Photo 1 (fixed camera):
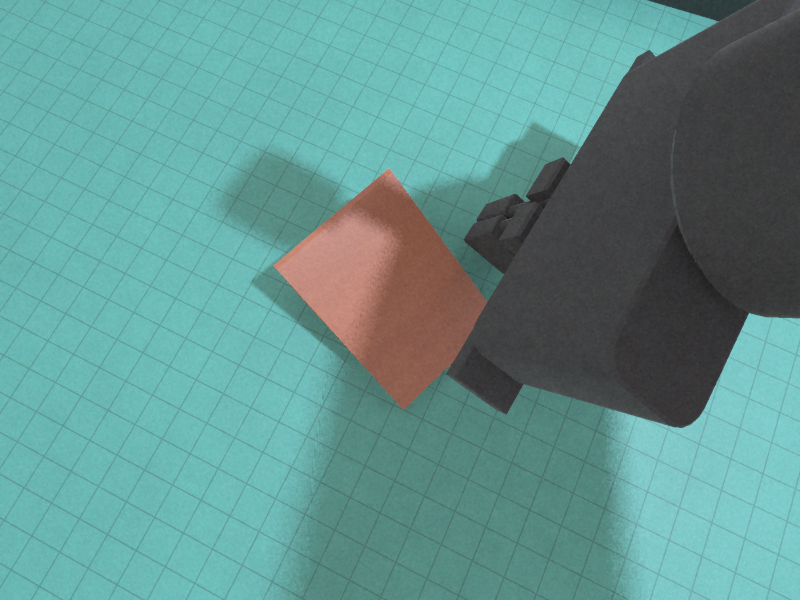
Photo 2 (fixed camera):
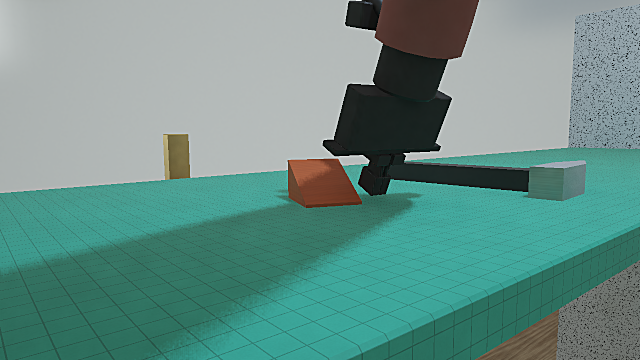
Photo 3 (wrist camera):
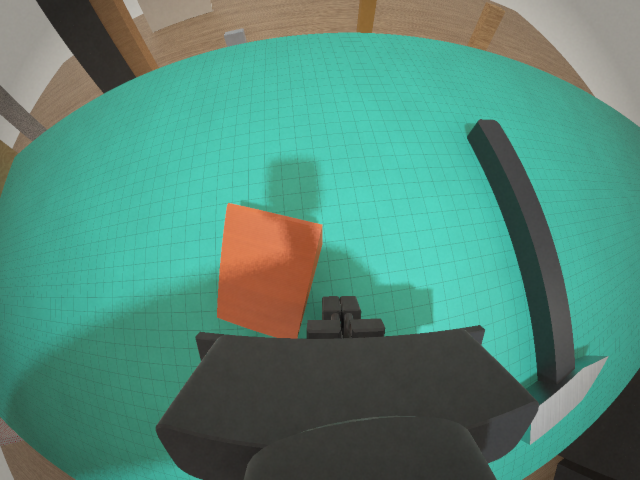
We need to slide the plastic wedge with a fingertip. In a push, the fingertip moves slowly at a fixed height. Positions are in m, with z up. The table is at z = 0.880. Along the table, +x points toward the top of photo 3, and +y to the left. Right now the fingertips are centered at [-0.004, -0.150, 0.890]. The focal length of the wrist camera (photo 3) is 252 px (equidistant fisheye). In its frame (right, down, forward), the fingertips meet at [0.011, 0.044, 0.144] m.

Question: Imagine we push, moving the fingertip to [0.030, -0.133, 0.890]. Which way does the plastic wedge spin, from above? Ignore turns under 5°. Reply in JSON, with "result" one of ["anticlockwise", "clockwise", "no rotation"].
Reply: {"result": "anticlockwise"}

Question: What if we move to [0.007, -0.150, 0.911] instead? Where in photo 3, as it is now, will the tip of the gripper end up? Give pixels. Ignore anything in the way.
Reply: [341, 292]

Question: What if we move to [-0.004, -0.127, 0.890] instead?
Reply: [300, 314]

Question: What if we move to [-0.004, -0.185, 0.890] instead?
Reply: [396, 312]

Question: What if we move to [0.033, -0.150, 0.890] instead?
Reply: [338, 253]

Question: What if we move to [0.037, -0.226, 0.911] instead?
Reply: [464, 237]
